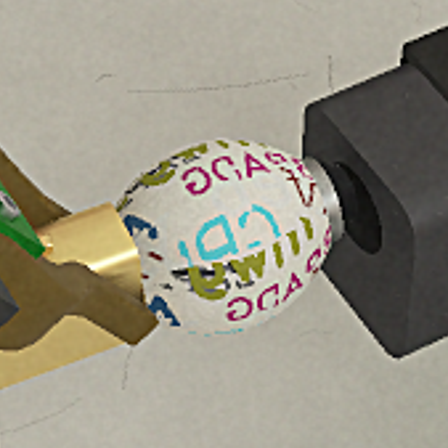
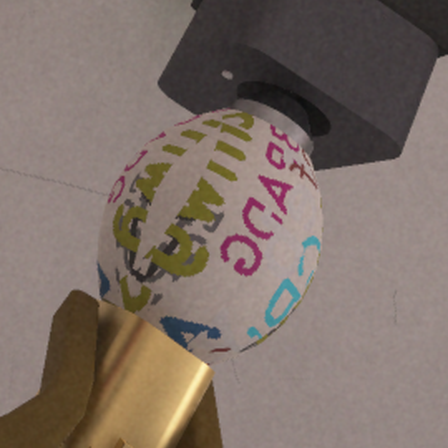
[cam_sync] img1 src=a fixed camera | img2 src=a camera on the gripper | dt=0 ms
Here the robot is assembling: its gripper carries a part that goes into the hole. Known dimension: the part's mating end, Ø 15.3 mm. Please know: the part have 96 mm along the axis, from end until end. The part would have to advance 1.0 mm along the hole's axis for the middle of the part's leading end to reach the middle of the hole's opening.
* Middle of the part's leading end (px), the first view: [346, 190]
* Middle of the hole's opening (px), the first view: [354, 208]
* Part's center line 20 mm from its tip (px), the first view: [242, 227]
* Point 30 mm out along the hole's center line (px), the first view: [205, 273]
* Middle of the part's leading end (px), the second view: [283, 105]
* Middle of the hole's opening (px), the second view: [282, 109]
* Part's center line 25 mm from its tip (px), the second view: [208, 233]
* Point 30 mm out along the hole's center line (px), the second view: [208, 269]
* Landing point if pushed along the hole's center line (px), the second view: [285, 101]
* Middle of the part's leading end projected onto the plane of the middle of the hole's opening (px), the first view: [350, 188]
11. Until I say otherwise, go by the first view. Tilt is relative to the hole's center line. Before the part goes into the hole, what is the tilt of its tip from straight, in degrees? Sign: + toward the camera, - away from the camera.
+4°
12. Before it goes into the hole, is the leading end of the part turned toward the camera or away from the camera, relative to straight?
toward
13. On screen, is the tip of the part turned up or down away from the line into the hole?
down
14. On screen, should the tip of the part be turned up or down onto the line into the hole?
up
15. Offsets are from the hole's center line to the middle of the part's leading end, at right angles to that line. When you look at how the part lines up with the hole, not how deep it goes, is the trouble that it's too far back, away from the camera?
No
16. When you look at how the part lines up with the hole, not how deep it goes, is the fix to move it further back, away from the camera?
Yes
